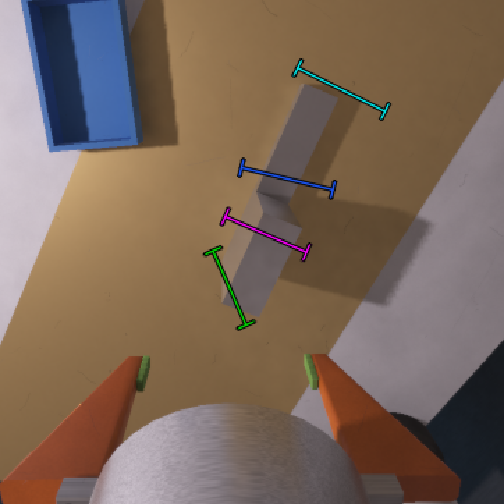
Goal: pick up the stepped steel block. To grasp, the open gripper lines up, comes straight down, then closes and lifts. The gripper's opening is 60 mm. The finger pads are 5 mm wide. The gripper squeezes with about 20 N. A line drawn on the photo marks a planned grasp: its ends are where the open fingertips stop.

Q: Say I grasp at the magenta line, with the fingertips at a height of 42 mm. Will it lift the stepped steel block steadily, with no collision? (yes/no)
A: yes
